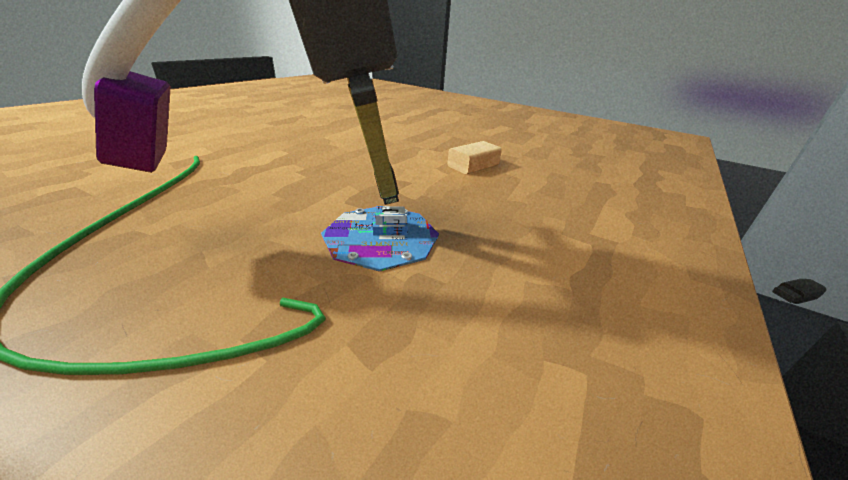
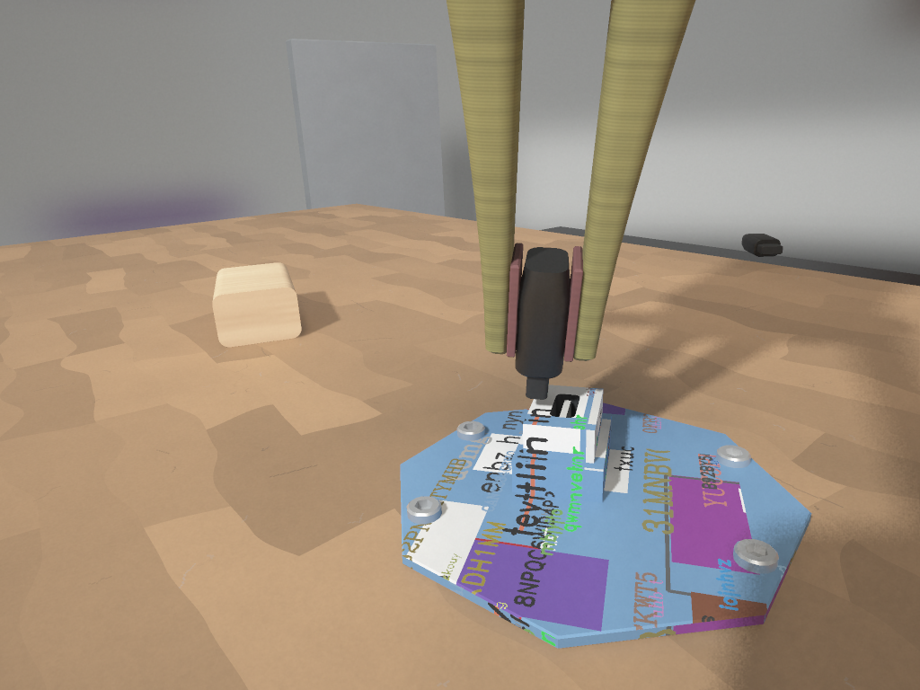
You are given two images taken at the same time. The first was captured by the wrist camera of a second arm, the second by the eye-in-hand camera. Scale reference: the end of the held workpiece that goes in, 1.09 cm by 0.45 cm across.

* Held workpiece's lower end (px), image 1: (391, 201)
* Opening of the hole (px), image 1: (390, 210)
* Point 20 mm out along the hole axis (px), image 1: (390, 184)
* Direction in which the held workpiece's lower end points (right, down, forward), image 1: [0.15, 0.76, 0.64]
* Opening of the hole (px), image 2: (565, 405)
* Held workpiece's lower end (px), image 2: (537, 384)
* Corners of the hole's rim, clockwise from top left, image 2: (556, 393), (580, 395), (574, 418), (548, 416)
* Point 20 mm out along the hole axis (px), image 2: (566, 315)
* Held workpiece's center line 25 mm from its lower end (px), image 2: (545, 280)
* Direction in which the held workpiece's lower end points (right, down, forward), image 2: [0.01, 0.84, 0.55]
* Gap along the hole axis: 4 mm
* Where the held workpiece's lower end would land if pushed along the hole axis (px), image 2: (537, 401)
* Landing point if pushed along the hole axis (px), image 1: (391, 206)
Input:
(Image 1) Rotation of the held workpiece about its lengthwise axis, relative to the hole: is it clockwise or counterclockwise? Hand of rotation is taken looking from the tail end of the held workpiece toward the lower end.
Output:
Counterclockwise
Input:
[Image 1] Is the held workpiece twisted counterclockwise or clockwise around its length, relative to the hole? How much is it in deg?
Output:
Counterclockwise, 8°
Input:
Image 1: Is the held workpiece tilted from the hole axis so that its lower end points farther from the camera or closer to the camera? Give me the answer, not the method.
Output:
Farther
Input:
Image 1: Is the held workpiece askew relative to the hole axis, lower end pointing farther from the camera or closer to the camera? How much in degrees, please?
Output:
Farther, 6°
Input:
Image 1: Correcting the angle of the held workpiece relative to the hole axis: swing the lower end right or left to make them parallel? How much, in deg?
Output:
Left, 13°
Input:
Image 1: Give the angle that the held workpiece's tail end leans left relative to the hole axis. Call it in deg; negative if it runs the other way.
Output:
13
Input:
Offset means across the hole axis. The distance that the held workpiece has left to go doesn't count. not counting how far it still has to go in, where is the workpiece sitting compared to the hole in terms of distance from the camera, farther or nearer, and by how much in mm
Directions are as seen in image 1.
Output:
farther, 6 mm
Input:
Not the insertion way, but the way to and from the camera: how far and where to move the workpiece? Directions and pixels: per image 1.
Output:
6 mm closer to the camera
